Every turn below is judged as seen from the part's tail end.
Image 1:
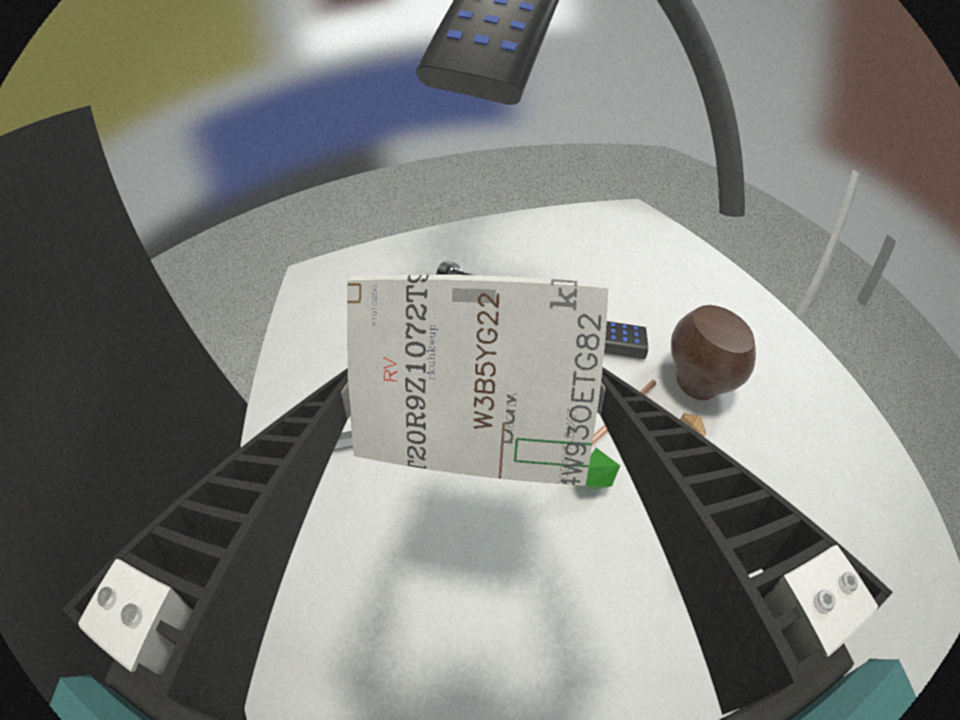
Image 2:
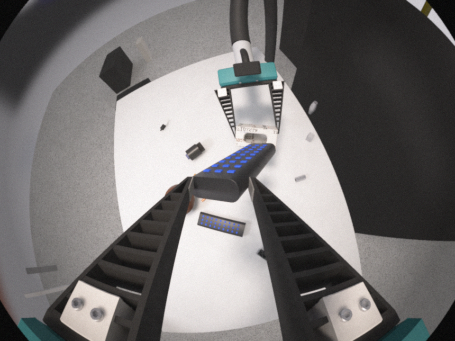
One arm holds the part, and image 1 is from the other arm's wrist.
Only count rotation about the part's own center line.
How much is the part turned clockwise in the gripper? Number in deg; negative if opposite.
-9
